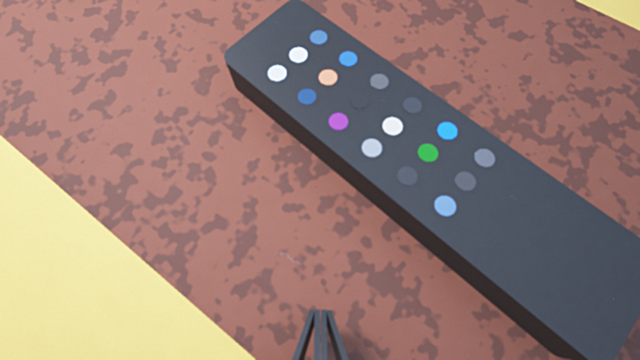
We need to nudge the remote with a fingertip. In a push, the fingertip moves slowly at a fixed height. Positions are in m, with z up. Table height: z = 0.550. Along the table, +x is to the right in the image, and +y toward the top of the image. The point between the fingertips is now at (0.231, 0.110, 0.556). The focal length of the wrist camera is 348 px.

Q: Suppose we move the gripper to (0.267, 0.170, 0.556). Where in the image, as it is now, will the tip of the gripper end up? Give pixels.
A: (410, 152)

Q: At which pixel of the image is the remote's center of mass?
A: (412, 156)

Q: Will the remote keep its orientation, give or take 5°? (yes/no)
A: yes
